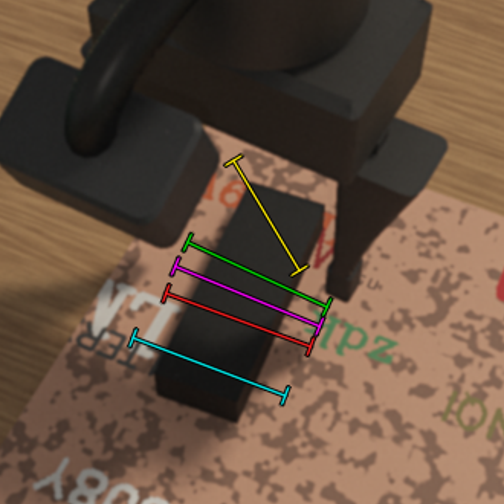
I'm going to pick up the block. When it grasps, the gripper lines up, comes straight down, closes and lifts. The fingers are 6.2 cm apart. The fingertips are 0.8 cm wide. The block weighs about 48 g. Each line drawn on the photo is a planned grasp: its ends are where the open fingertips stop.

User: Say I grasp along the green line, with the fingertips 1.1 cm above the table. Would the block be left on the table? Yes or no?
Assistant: No
